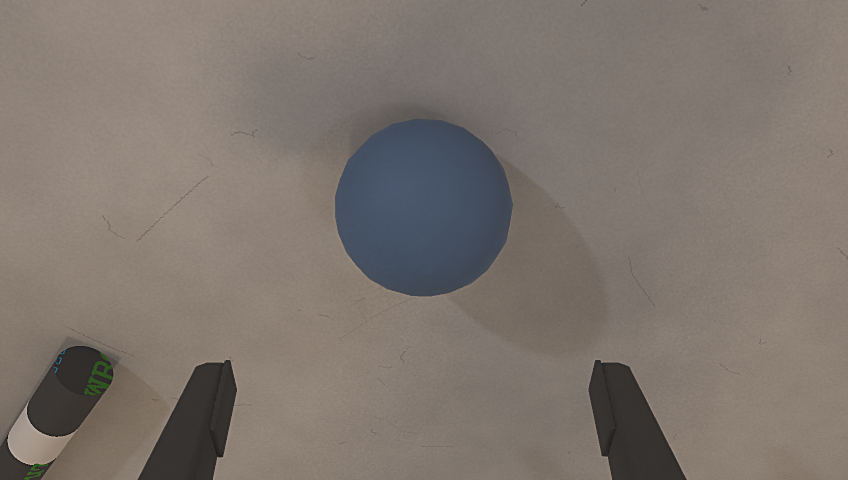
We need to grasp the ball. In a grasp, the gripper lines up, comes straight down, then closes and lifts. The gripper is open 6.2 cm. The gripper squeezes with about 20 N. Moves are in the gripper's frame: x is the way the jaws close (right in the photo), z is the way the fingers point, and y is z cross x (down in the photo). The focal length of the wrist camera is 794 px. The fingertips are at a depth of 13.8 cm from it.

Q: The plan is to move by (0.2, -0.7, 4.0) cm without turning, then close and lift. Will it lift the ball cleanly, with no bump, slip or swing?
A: Yes

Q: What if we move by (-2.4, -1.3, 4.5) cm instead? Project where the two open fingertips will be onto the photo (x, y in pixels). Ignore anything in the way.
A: (143, 158) and (447, 159)
